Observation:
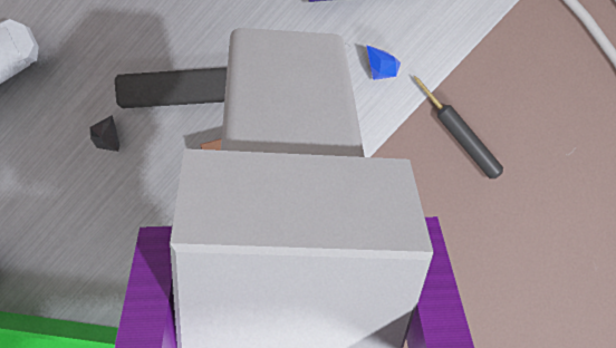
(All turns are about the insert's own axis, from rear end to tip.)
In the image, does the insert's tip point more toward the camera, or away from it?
away
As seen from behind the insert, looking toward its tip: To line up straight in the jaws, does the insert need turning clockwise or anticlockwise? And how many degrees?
anticlockwise, 5.6°
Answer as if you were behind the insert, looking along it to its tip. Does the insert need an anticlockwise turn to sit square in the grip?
yes
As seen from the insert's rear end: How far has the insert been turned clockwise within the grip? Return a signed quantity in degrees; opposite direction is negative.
5.6
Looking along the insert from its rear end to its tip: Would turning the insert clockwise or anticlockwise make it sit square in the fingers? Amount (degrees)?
anticlockwise, 5.6°
